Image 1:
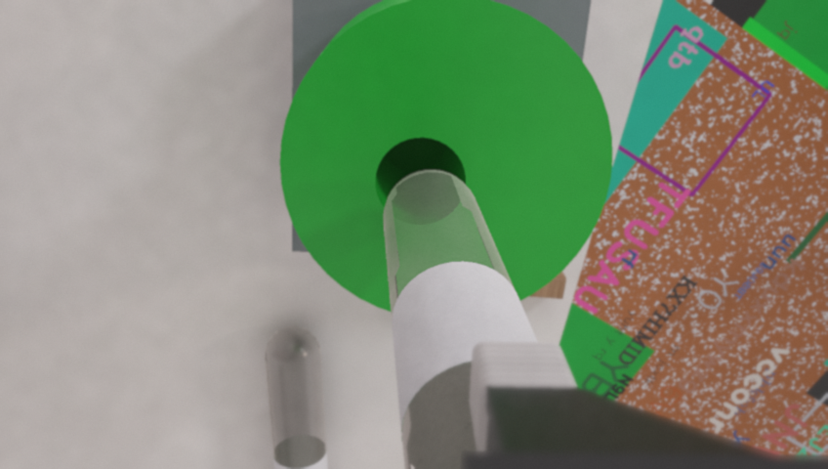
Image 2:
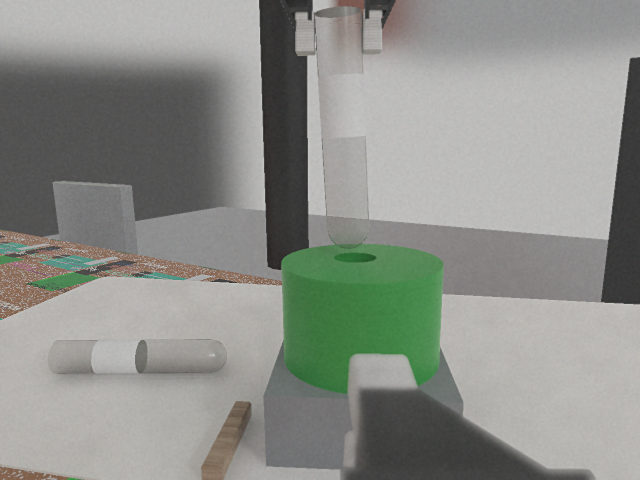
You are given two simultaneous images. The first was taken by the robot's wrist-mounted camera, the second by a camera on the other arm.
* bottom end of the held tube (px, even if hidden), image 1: (426, 201)
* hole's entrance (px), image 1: (420, 182)
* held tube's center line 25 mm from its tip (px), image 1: (437, 241)
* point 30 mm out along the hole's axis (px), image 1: (427, 220)
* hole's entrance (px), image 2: (355, 257)
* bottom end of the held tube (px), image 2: (349, 247)
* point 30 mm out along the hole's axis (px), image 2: (355, 202)
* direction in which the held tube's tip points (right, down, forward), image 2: [0.07, 0.97, 0.24]
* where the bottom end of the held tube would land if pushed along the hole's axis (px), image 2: (349, 258)
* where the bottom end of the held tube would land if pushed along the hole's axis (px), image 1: (425, 194)

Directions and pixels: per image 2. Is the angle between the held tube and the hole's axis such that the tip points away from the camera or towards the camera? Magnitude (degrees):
2 degrees away

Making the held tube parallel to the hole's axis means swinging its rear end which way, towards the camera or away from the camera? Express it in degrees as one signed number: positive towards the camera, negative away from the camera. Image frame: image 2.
-2

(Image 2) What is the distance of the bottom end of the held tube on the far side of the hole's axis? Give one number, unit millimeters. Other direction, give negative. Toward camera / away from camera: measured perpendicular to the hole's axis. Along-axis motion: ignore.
-1.5

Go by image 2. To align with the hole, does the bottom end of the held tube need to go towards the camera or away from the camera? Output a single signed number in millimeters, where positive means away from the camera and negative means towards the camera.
+1.5

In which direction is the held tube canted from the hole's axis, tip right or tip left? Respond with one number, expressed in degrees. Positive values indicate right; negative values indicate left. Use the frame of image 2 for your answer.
+3

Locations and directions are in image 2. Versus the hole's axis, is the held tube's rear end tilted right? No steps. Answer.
no

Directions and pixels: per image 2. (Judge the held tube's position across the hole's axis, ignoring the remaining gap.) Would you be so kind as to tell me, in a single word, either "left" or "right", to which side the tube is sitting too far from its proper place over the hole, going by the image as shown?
left

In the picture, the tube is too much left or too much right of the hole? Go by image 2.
Too much left

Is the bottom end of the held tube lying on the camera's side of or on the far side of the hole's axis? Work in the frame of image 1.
far side

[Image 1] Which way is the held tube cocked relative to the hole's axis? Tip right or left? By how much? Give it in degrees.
1 degree left
